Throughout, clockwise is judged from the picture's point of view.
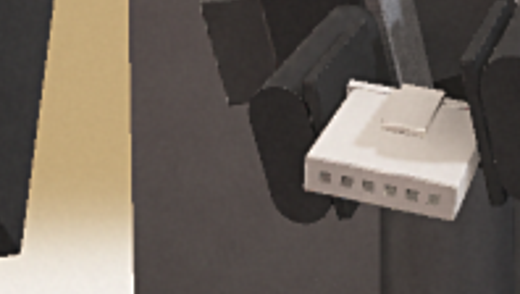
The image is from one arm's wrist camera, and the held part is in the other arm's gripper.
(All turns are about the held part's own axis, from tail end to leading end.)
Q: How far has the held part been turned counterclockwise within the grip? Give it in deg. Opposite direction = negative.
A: -19
